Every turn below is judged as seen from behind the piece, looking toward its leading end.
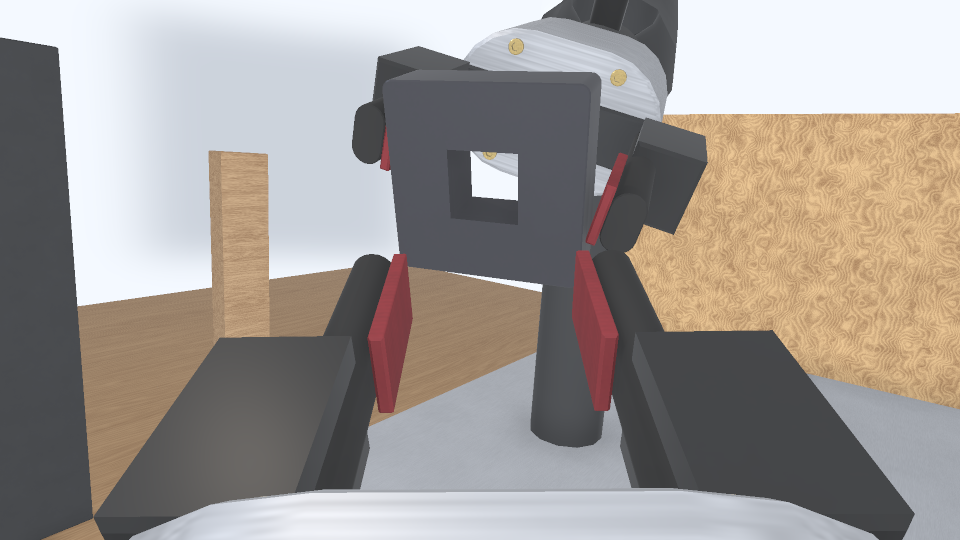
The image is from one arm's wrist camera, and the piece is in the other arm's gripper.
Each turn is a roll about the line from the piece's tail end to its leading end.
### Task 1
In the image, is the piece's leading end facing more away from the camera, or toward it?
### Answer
Toward
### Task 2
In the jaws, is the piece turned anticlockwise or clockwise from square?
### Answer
Clockwise
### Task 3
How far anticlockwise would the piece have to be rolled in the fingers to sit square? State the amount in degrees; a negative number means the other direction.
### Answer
+15
